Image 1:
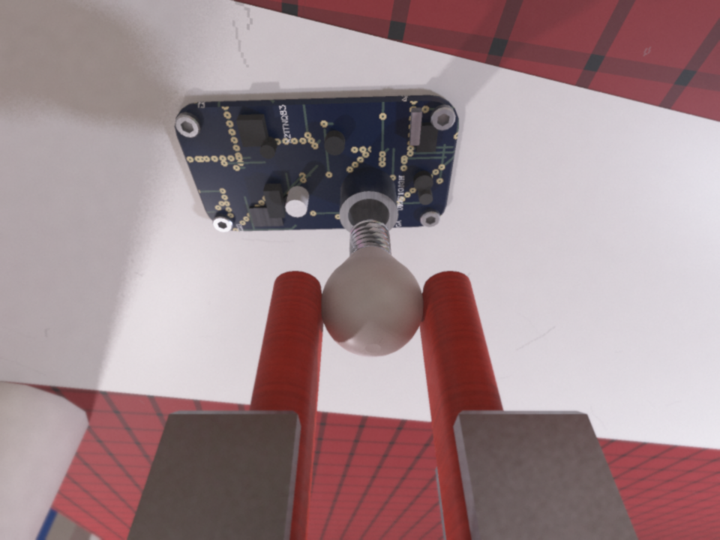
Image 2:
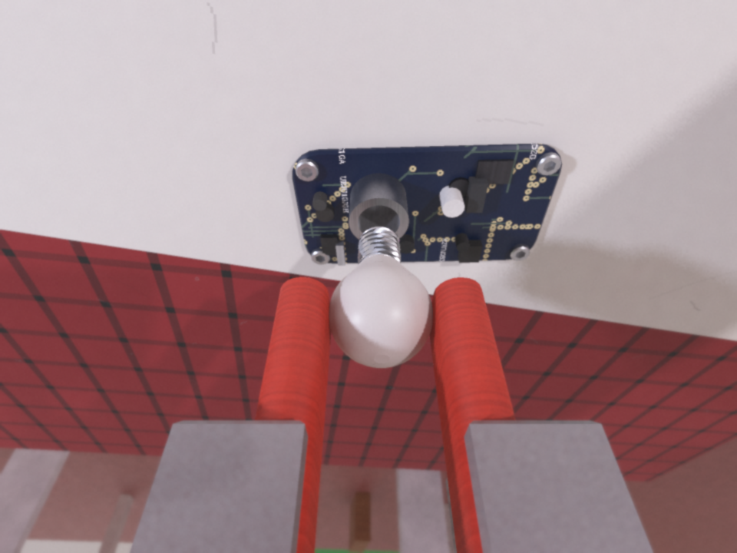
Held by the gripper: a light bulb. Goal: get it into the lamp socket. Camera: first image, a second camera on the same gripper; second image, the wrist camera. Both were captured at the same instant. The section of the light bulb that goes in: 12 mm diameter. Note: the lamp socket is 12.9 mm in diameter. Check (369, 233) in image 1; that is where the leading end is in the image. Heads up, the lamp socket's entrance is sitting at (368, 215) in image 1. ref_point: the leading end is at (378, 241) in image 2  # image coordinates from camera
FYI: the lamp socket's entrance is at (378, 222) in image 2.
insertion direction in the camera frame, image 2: [0.00, -0.73, 0.69]
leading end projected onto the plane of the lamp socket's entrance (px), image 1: (369, 215)
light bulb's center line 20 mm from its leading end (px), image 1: (371, 284)
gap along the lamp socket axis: 9 mm
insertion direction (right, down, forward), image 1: [0.00, -0.73, 0.69]
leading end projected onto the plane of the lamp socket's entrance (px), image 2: (378, 222)
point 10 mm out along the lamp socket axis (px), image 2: (379, 244)

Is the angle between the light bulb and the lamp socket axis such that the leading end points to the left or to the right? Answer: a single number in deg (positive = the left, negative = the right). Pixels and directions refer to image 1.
0
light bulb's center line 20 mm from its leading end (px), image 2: (380, 293)
